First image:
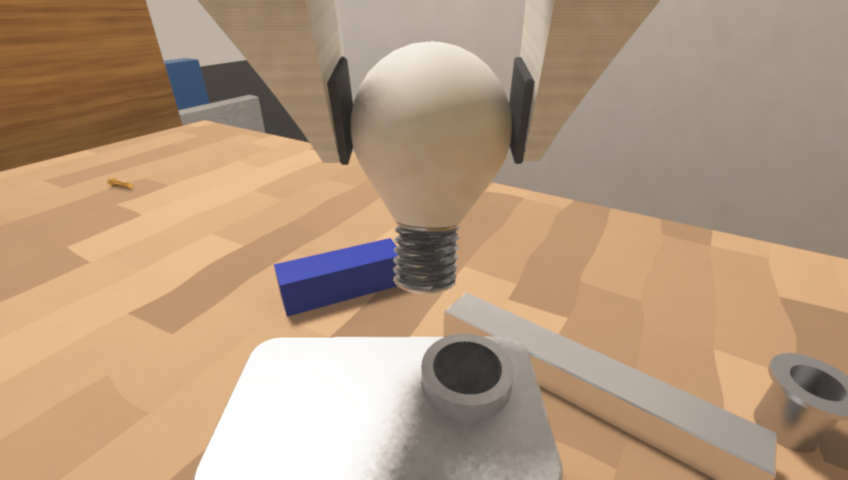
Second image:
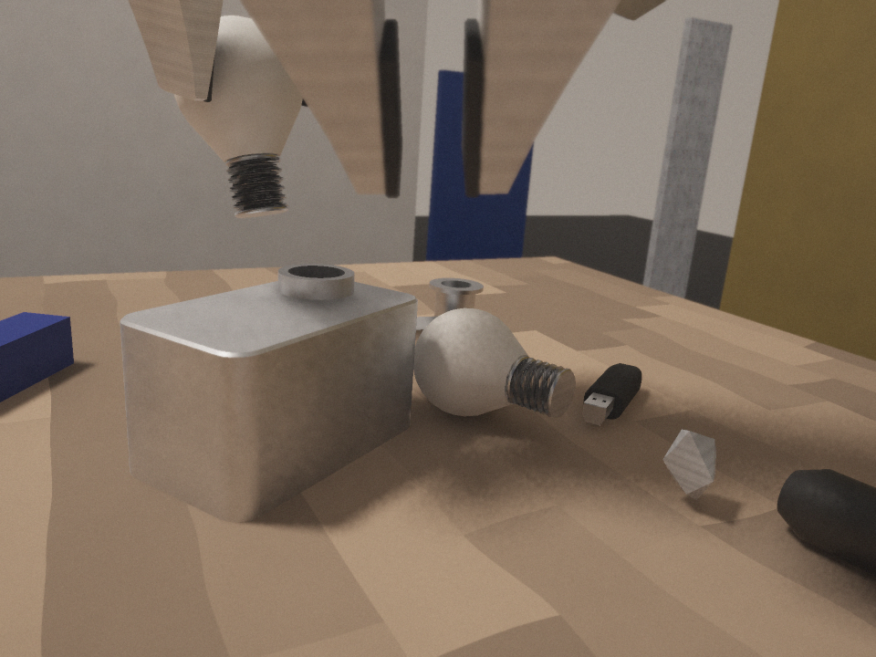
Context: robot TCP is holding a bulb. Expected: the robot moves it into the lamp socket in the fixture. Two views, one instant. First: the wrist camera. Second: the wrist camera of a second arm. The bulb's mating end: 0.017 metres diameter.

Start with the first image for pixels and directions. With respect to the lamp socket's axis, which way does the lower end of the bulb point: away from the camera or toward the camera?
toward
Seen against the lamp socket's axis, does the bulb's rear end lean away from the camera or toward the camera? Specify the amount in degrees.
away, 16°
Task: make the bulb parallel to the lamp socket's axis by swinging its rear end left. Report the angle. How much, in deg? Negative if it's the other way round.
+1
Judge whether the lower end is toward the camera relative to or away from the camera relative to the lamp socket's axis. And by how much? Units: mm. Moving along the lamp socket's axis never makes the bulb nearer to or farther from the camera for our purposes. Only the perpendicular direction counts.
away, 11.9 mm
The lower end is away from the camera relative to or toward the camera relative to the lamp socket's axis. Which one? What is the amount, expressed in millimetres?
away, 11.9 mm
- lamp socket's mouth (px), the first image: (467, 366)
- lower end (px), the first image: (424, 282)
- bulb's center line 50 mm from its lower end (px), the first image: (433, 81)
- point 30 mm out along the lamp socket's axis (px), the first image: (475, 272)
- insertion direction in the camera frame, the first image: [-0.02, 0.86, 0.52]
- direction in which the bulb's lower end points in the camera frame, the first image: [-0.05, 0.96, 0.26]
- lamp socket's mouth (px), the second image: (316, 271)
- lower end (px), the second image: (262, 214)
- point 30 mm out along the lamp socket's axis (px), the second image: (318, 176)
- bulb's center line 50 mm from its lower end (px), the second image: (232, 48)
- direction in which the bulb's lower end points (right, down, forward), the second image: [0.15, 0.98, 0.11]
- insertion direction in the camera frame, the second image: [-0.07, 0.96, 0.29]
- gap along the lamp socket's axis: 17.6 mm
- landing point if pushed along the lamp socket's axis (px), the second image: (262, 269)
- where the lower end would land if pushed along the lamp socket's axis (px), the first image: (424, 332)
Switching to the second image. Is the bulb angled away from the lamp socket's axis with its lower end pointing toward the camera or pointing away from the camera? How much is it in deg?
toward, 13°
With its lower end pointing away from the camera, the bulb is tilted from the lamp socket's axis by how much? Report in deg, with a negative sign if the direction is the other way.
-13
